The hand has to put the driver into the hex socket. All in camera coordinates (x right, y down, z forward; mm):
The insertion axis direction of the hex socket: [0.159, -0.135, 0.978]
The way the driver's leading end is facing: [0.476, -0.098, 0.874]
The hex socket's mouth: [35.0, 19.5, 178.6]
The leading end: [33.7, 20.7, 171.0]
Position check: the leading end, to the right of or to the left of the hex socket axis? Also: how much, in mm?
0.0 mm
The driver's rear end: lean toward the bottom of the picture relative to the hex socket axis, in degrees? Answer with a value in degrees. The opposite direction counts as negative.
-1
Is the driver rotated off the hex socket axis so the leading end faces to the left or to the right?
right
